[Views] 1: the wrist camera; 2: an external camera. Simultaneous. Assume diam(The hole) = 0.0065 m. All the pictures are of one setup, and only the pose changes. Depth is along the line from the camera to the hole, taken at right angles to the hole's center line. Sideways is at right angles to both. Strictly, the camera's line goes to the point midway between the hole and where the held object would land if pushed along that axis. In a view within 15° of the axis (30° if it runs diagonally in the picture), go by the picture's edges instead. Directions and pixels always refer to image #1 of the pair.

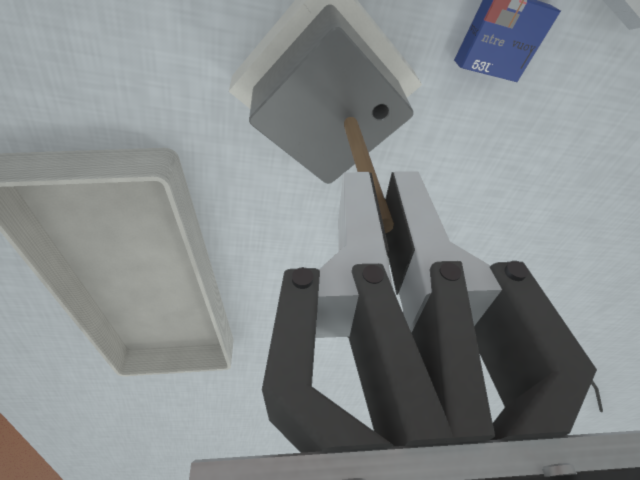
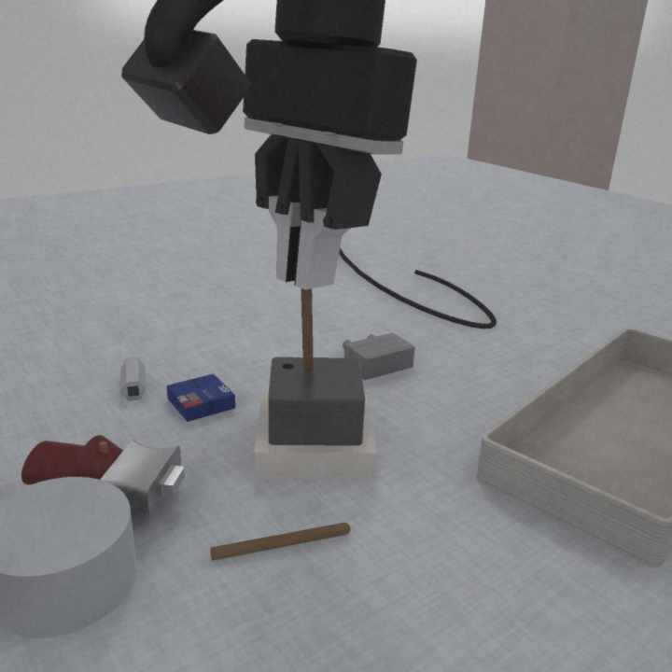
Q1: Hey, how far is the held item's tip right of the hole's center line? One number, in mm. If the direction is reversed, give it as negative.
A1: -12
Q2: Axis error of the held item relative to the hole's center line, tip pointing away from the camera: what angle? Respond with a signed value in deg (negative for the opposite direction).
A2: 2
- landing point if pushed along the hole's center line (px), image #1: (349, 120)
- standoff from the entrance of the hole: 0 mm

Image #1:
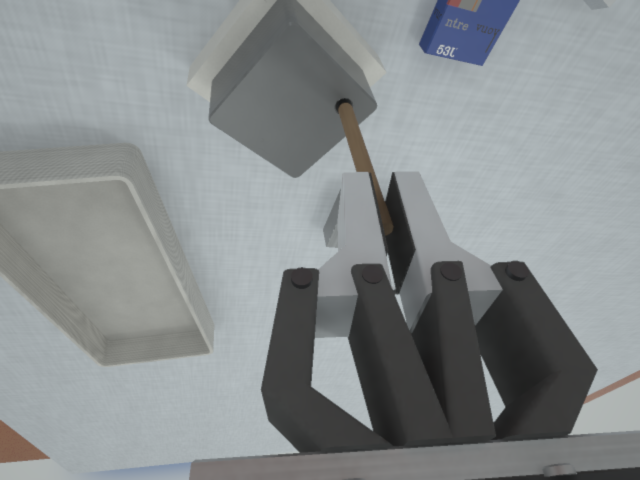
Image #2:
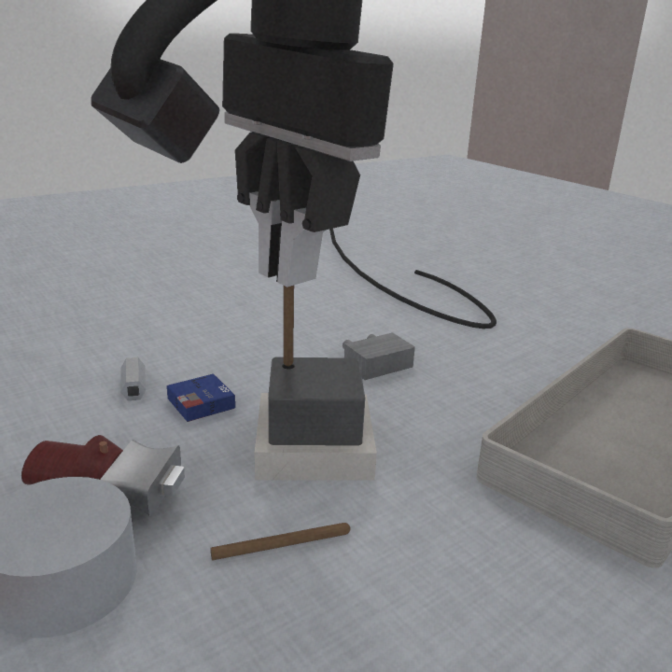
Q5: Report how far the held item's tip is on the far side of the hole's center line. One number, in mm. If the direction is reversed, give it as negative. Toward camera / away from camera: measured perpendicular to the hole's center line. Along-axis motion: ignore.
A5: 0
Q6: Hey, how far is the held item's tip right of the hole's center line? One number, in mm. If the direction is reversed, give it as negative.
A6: 0
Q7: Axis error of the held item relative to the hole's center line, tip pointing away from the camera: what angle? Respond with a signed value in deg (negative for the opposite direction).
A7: 0
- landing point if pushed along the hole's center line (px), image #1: (344, 106)
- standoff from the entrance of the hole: 0 mm
